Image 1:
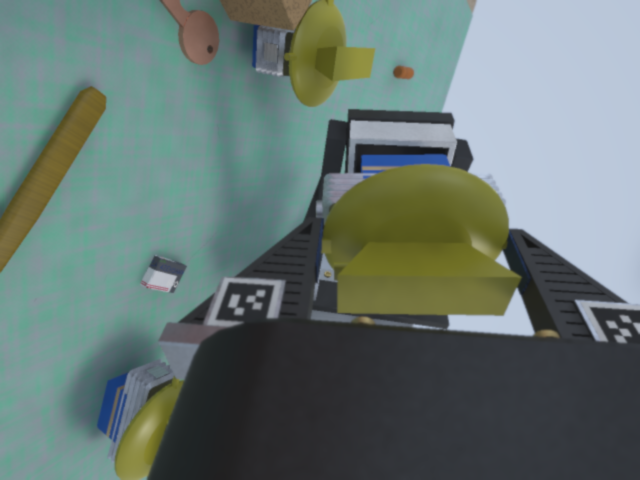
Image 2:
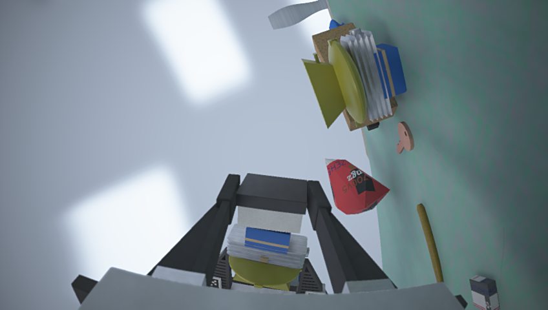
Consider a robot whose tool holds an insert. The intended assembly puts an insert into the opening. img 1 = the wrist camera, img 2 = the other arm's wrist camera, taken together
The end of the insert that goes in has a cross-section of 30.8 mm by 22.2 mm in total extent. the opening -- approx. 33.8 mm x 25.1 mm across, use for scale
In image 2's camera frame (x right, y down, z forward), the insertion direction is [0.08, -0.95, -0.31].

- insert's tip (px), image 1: [399, 179]
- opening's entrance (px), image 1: [397, 175]
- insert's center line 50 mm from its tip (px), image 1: [418, 271]
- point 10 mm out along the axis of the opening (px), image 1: [398, 189]
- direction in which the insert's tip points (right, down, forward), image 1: [0.05, -0.66, 0.75]
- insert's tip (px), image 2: [270, 222]
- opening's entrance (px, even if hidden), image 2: [271, 217]
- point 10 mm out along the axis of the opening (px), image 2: [270, 229]
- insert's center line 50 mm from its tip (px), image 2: [263, 271]
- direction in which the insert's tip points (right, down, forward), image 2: [0.12, -0.94, -0.31]
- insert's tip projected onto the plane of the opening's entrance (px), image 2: [271, 215]
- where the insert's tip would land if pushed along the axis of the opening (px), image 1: [398, 170]
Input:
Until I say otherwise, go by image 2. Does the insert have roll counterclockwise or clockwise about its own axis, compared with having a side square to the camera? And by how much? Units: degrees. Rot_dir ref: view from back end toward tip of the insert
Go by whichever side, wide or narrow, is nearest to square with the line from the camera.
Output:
counterclockwise, 5°
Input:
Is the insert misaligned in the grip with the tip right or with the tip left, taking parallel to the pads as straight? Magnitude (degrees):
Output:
right, 2°
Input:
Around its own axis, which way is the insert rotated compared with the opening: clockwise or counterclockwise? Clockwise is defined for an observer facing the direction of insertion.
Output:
counterclockwise
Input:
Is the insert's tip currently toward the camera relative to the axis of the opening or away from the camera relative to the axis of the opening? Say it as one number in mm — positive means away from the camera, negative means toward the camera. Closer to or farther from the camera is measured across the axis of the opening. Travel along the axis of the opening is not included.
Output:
2.4
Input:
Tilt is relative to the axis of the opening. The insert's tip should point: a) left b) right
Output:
a
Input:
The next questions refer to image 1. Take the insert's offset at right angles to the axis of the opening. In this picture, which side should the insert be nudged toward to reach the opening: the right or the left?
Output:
It should be nudged toward the left.
